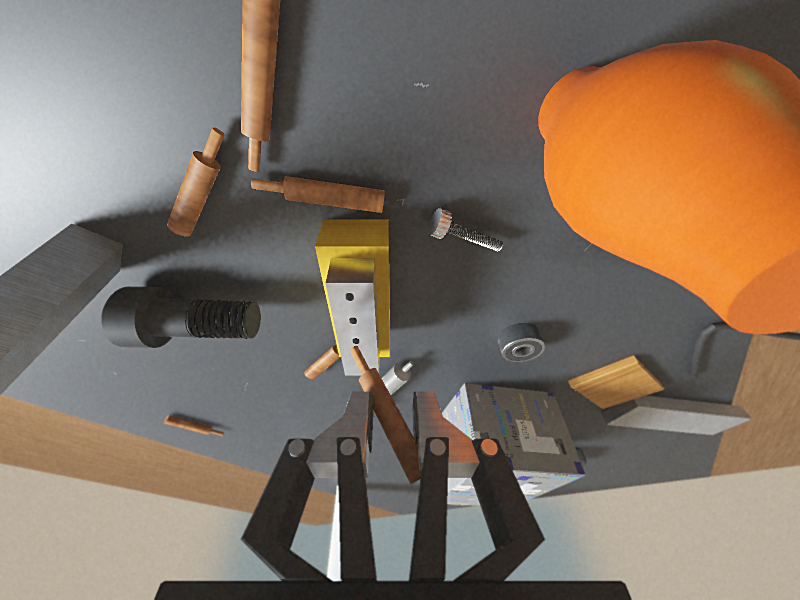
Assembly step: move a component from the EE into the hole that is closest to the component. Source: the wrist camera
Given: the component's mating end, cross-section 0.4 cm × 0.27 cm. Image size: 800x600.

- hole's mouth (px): (353, 320)
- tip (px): (354, 348)
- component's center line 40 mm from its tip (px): (403, 444)
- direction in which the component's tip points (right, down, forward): [-0.48, -0.71, 0.52]
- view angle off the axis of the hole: 50 deg
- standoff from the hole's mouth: 12.2 mm
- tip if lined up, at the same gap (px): (350, 344)
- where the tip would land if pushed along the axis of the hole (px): (356, 324)
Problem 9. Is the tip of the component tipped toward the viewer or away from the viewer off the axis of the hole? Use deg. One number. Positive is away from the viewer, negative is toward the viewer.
-3
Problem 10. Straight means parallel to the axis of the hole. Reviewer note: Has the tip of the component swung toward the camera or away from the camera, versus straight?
The tip has swung 3° toward the camera.
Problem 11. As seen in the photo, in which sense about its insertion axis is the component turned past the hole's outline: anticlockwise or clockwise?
clockwise
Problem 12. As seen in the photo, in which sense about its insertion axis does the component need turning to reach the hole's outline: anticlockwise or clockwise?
anticlockwise
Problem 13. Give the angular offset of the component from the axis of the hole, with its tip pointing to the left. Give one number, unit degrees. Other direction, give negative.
30
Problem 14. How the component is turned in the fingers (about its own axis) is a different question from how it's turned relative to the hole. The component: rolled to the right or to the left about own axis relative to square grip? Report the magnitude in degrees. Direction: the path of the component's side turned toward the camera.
Can't tell exactly from this view: probably between 26 deg right and 65 deg right. I'd look again from closer, or from another side.
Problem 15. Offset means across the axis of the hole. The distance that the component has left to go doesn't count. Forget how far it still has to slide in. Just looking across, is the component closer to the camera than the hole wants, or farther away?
farther away
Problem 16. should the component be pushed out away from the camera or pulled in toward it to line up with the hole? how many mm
pulled in toward the camera, 2.4 mm
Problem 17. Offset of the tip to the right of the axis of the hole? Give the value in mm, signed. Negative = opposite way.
1.6
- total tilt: 30 deg
